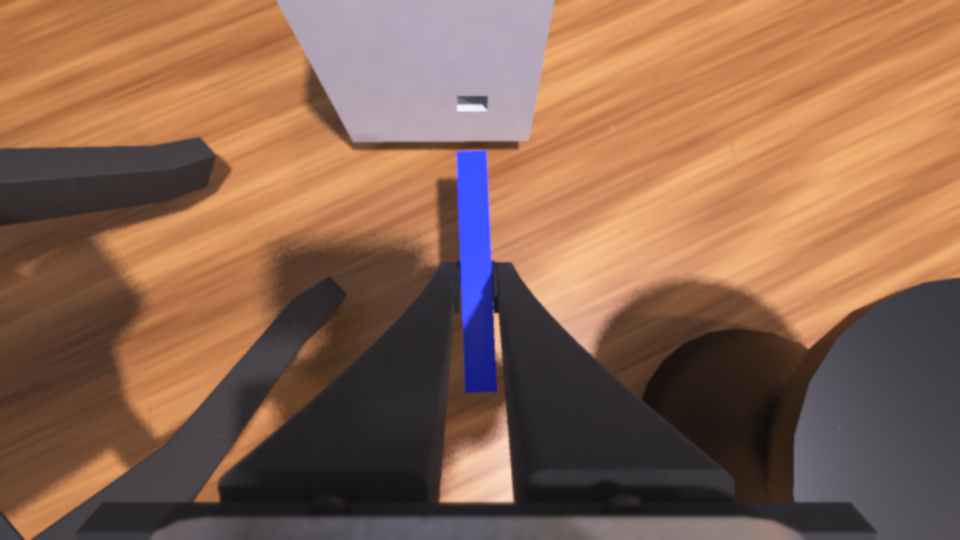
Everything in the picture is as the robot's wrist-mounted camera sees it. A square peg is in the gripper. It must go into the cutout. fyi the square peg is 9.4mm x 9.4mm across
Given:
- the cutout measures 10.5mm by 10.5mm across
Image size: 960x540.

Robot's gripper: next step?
Tilt the square peg's tail end 2° to the left, pivoting on its tip. Shift the square peg 2 mm away from the viewer. Then push it straight in.
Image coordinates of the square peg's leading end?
(471, 156)
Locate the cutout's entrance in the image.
(472, 103)
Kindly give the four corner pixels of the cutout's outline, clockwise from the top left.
(455, 96), (487, 95), (487, 111), (457, 111)
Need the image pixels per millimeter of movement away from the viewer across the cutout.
1.4
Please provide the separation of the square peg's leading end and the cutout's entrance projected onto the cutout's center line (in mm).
20
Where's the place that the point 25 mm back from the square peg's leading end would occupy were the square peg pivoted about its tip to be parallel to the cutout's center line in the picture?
(471, 230)
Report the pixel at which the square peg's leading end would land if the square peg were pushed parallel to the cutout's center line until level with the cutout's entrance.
(471, 100)
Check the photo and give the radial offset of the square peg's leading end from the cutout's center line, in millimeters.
2
